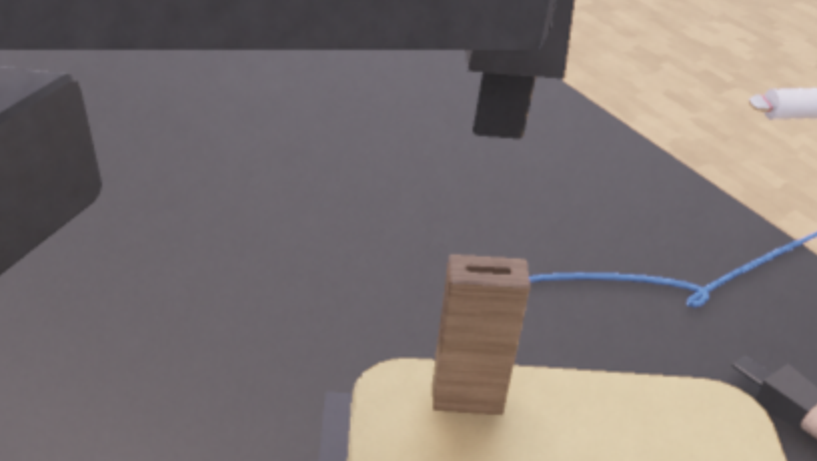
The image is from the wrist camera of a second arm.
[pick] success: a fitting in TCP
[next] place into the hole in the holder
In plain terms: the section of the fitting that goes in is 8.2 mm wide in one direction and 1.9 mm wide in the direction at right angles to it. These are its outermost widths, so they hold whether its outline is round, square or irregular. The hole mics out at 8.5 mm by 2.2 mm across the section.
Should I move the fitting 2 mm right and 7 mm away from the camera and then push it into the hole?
Yes. It's already straight, so go ahead.
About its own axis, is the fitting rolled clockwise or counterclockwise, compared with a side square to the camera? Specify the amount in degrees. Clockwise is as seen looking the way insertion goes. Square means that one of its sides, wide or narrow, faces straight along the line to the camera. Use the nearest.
Counterclockwise, 10°
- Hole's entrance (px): [489, 269]
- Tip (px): [497, 134]
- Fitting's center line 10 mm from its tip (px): [508, 78]
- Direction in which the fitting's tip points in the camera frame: [-0.06, 0.77, 0.63]
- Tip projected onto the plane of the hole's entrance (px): [472, 292]
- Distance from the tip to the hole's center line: 8 mm
